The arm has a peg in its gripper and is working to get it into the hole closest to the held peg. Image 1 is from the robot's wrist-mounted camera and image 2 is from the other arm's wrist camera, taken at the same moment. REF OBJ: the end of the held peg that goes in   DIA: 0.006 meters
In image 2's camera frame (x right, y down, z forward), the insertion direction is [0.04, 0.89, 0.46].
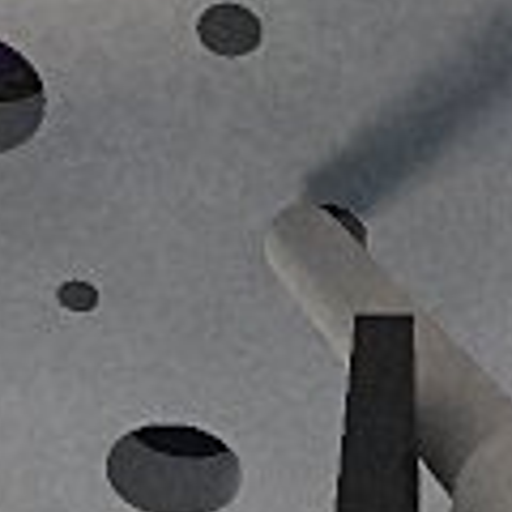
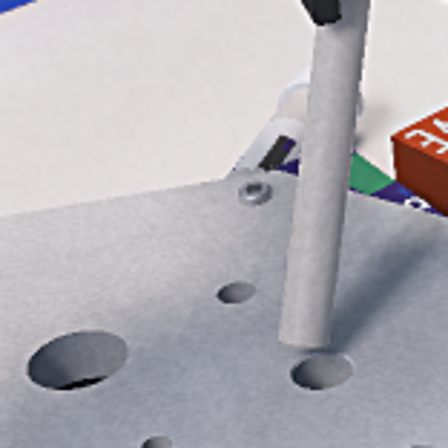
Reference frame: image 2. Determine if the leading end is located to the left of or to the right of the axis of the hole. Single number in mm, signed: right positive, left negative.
-2

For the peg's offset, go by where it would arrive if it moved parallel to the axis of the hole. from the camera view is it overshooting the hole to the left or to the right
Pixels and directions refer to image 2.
to the left

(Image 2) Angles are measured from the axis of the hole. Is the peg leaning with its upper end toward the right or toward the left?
Its upper end is leaning toward the right.

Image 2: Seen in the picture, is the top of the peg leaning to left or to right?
right

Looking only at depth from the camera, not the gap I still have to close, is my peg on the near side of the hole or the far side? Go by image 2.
It's on the far side.

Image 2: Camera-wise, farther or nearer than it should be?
Farther

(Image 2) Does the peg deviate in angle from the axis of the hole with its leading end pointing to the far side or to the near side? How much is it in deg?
29° to the near side

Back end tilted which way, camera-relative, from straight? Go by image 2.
Away from the camera.
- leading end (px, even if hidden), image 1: (300, 239)
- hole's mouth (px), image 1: (324, 240)
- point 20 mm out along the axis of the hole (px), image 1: (299, 428)
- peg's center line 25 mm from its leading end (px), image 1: (382, 333)
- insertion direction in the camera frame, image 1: [0.00, -0.52, 0.86]
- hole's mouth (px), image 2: (322, 370)
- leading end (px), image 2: (303, 347)
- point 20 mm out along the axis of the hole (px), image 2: (303, 224)
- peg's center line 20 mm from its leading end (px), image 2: (323, 176)
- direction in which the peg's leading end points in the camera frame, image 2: [-0.11, 0.99, -0.06]
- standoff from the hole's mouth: 2 mm
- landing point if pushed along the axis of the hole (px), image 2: (305, 363)
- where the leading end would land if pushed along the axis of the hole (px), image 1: (303, 219)

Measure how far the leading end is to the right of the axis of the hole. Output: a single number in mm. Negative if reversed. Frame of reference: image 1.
-2

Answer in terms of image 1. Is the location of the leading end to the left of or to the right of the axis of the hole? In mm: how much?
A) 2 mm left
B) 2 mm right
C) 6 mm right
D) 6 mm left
A

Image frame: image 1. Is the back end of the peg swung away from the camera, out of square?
No

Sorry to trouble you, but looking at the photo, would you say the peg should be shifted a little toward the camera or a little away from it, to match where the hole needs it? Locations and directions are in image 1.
away

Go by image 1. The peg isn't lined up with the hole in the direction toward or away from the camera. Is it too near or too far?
Too near
